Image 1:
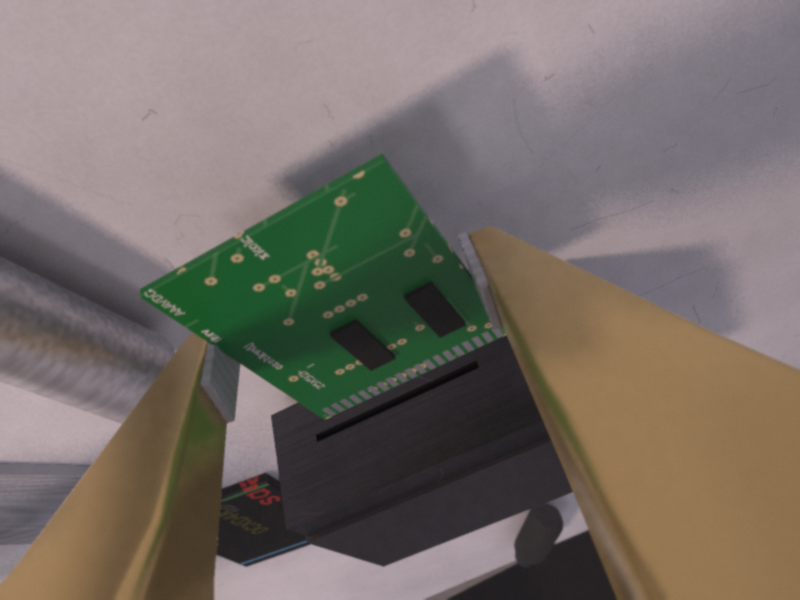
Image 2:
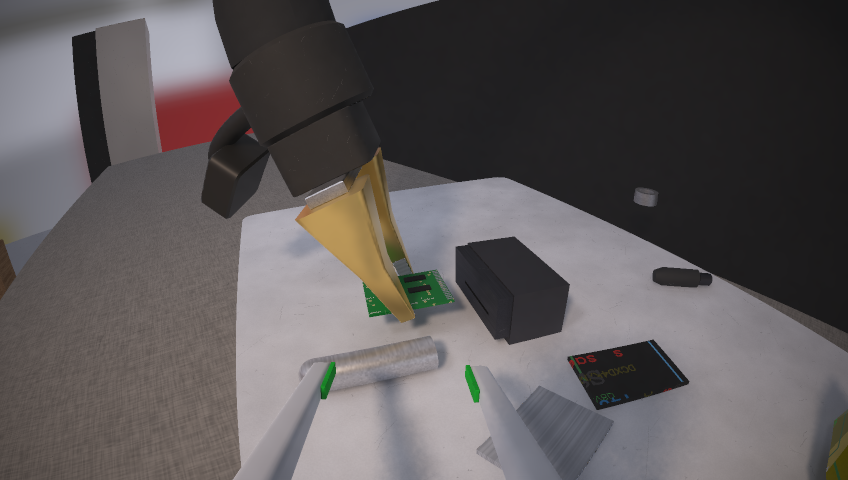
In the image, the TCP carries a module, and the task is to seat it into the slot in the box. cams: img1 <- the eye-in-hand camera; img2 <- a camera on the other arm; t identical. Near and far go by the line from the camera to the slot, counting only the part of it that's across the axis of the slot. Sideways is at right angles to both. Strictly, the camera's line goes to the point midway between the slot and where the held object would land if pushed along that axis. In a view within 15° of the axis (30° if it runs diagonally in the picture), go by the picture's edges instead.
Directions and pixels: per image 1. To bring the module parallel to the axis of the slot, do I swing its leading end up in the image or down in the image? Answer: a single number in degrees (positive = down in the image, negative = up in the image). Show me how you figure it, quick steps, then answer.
Leading end at [414, 374]
50 mm back along its center line: [257, 230]
If it were straight, that would be at [252, 243]
The difference has a component of 14.1 px up in the image
At about 7.36 px/mm, that's 14.1 / 7.36 = 1.9 mm
Its back end leans asin(1.9 / 50) = 2° that way, so its leading end points down in the image
Answer: -2

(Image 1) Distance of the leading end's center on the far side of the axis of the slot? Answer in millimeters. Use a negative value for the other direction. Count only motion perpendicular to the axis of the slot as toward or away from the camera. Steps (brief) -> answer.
Image 1: leading end at [414, 374], slot at [394, 402]
Image 2: leading end at [445, 284], slot at [476, 296]
Let g be the gap along the axis, d the offset away from image 1's camera, and s the offset downward in image 1
s ≈ -6.9 mm
In image 1 it looks -0.1 mm out along the axis: 0.56 g + 0.83 d + 0.03 s = -0.1
In image 2 it looks 17.7 mm out along the axis: 0.95 g + 0.01 d - 0.32 s = 17.7
Solving: g = 16.4 mm, d = -11.0 mm
Answer: -11.0

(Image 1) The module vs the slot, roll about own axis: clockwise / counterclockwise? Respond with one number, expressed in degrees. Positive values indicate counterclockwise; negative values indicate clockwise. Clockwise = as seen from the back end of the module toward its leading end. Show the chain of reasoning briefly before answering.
Across its leading end, its midline runs from [325, 416] to [509, 329]
Matched to the slot, that would run from [325, 415] to [510, 331]
So it's rolled about 1° counterclockwise
Answer: 1
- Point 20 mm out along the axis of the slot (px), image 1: [347, 369]
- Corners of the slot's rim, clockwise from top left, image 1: [315, 434], [476, 360], [479, 367], [316, 442]
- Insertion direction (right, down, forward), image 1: [0.45, 0.44, 0.78]
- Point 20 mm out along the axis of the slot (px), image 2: [445, 302]
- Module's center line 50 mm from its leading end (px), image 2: [366, 298]
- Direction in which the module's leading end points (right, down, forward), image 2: [0.97, -0.15, 0.19]
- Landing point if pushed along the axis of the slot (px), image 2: [469, 280]
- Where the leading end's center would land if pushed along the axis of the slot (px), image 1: [448, 402]
